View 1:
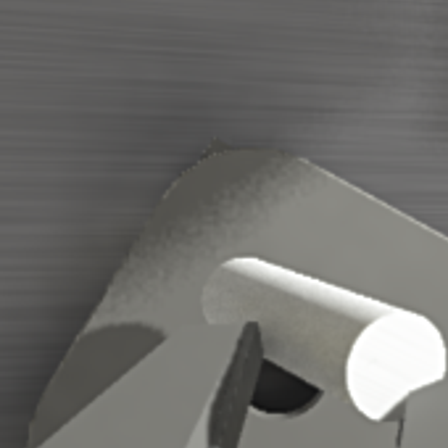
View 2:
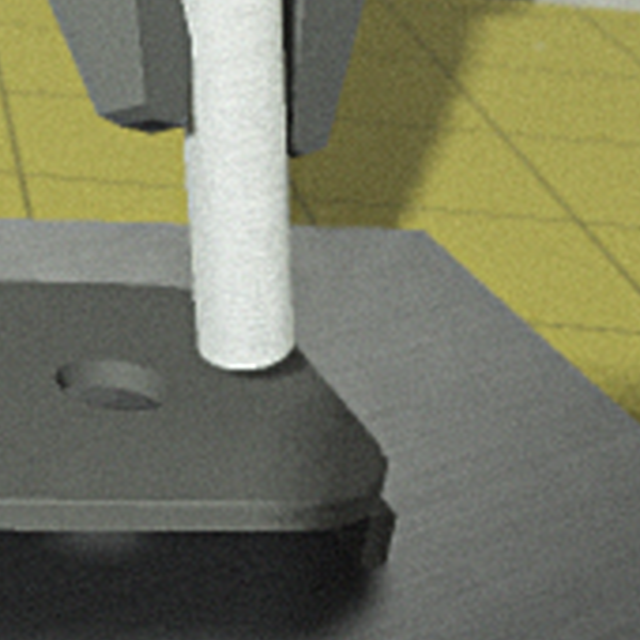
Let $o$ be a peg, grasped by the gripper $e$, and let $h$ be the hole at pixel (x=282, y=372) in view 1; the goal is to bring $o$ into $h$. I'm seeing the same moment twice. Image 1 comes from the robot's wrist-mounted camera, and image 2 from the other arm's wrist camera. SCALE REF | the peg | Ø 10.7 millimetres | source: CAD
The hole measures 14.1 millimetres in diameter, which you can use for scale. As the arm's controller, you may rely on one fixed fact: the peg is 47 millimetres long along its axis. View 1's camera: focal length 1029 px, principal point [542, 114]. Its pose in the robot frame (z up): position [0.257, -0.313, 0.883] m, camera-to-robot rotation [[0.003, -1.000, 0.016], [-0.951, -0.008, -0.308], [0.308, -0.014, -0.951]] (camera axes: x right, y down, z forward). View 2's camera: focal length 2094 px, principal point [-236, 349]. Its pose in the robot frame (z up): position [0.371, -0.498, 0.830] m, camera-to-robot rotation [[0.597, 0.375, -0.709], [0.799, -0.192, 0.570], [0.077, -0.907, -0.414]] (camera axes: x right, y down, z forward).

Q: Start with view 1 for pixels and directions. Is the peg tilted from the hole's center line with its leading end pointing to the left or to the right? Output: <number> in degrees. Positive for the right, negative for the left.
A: -17

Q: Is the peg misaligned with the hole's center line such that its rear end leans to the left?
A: no

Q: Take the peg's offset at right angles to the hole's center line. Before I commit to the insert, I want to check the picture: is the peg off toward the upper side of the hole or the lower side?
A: It's off toward the upper side in the picture.

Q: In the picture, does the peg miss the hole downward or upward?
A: It misses upward in the picture.

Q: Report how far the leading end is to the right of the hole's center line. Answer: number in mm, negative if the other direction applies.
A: -6.2

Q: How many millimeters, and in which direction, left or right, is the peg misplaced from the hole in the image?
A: 6.2 mm, left

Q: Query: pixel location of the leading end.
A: [241, 296]

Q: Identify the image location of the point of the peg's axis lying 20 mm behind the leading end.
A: [296, 321]

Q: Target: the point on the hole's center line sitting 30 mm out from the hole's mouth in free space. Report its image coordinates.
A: [299, 428]

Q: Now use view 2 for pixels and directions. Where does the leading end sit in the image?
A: [245, 341]

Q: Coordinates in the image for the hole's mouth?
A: [114, 384]

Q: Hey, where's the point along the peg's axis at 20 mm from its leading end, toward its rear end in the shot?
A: [237, 191]

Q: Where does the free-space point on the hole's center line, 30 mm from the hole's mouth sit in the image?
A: [153, 145]

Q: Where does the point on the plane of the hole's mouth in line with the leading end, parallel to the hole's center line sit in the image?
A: [231, 416]

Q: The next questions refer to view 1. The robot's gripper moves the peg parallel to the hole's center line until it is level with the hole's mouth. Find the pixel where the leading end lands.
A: [239, 286]

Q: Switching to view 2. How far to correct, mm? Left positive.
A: 13.9 mm

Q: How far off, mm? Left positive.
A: -13.9 mm
